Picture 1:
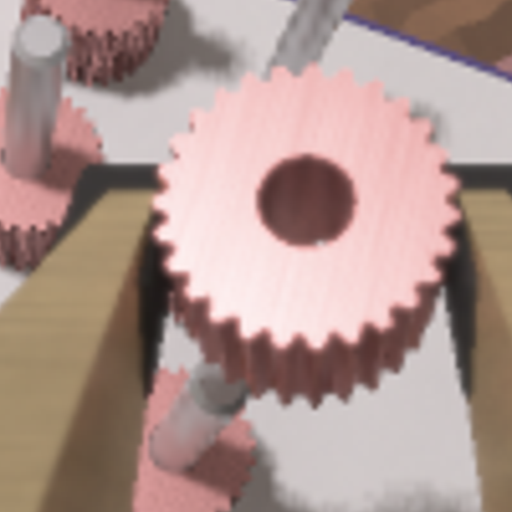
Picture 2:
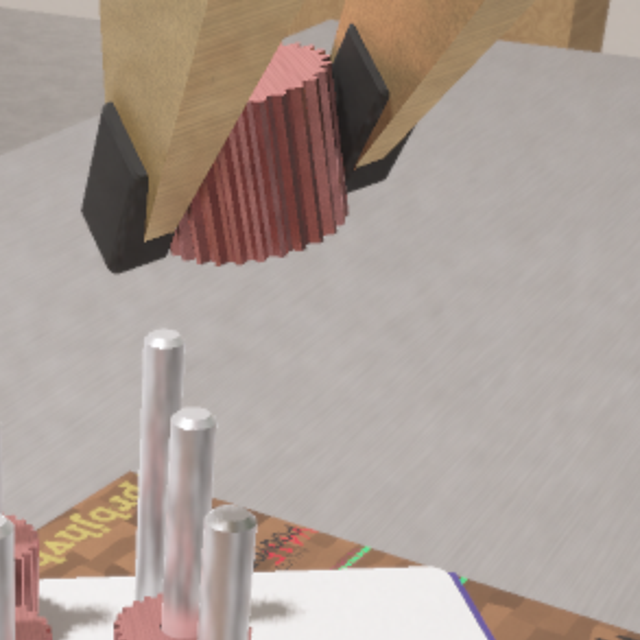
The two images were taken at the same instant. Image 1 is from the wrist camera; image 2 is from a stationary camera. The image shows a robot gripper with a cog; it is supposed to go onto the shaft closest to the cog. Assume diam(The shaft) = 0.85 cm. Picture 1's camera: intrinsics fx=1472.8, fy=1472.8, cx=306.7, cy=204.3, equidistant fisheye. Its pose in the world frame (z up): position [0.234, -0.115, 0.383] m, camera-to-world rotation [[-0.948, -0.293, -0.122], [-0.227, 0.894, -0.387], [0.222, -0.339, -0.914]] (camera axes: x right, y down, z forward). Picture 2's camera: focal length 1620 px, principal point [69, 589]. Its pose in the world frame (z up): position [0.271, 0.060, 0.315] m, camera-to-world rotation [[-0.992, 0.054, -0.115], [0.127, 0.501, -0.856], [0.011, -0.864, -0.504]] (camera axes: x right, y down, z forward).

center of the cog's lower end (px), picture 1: [306, 280]
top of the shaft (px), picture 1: [221, 383]
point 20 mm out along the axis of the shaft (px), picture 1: [249, 346]
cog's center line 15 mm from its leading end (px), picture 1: [306, 229]
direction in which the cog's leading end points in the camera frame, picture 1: [0.00, 0.37, 0.93]
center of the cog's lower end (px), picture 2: [255, 225]
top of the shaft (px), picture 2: [231, 513]
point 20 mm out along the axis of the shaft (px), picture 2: [239, 398]
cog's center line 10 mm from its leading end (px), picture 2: [245, 160]
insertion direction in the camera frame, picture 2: [-0.01, 0.86, 0.50]
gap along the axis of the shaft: 47.3 mm
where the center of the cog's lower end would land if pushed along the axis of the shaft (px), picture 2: [235, 512]
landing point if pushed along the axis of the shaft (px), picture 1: [227, 383]
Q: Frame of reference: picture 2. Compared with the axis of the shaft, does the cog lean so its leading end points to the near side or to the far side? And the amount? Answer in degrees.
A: far side, 5.1°
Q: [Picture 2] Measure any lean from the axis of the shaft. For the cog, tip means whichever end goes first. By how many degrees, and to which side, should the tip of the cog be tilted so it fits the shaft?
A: 11.9° to the left
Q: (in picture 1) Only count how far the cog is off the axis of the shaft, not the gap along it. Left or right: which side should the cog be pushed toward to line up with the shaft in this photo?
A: left
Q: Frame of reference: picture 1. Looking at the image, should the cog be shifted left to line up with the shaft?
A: Yes
